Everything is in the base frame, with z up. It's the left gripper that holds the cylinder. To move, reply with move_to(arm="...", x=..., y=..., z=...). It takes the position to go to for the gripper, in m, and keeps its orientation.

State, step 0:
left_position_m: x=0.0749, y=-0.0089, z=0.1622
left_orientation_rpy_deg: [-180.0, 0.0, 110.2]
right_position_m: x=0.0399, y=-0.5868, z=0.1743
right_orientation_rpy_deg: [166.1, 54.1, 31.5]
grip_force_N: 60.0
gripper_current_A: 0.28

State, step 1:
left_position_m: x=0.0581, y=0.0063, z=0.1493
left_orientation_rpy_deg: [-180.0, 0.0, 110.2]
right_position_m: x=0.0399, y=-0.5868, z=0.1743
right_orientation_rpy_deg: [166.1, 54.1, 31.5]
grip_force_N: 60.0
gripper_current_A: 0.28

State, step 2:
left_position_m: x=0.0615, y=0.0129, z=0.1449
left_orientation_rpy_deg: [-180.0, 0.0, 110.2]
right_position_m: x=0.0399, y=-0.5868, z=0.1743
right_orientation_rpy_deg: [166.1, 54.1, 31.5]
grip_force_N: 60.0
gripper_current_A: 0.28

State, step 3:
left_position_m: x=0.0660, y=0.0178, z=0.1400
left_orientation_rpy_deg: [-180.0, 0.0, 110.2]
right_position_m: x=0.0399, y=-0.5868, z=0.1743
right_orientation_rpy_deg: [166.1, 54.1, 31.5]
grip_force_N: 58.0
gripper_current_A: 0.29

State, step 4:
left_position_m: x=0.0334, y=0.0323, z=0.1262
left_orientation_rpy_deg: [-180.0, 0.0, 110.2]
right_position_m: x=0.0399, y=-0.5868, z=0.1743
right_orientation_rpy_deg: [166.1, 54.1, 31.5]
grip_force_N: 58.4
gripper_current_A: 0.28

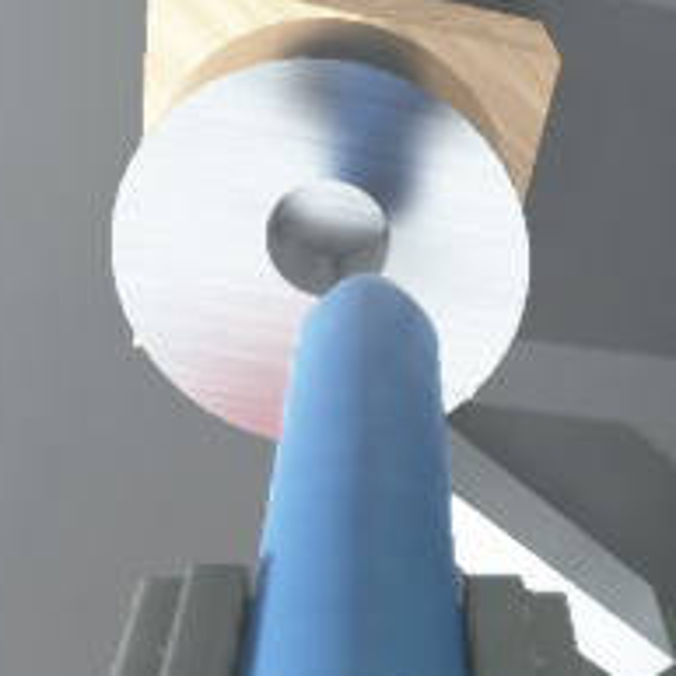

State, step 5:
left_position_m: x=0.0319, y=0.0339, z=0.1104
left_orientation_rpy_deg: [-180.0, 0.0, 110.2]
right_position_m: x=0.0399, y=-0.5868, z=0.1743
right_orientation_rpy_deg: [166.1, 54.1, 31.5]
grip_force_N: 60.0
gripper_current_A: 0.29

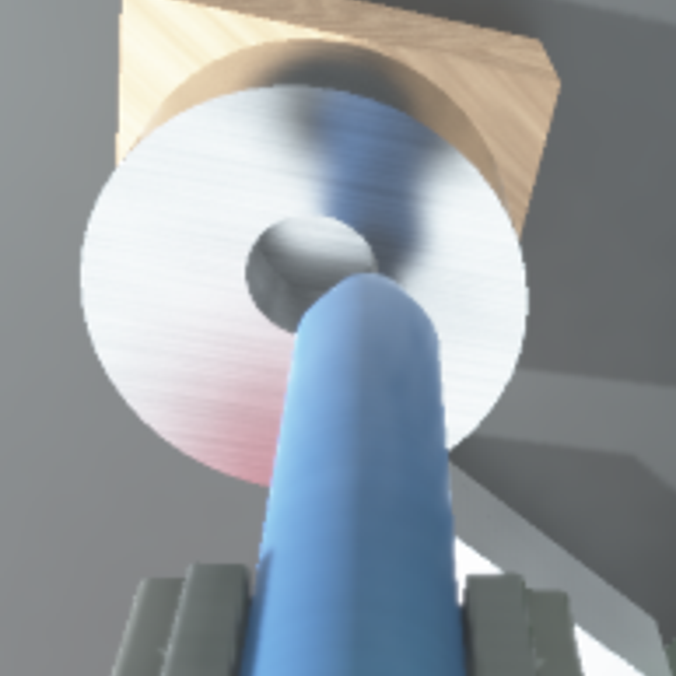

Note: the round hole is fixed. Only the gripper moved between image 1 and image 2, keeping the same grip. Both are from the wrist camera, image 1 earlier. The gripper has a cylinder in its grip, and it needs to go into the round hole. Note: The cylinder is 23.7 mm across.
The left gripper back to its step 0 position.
move_to(arm="left", x=0.0749, y=-0.0089, z=0.1622)
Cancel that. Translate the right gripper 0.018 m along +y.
move_to(arm="right", x=0.0399, y=-0.5688, z=0.1743)
